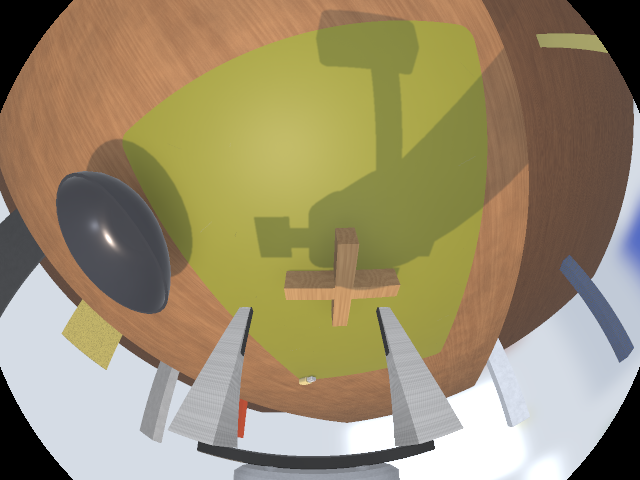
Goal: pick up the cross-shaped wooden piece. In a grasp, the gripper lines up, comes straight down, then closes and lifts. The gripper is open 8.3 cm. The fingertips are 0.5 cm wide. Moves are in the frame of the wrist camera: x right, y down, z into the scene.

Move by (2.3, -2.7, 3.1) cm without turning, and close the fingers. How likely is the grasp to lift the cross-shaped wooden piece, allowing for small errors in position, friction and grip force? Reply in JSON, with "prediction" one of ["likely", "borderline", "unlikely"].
{"prediction": "borderline"}

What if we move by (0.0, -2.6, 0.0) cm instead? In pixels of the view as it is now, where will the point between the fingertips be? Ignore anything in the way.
(314, 271)

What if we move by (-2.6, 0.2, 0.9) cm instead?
(278, 308)
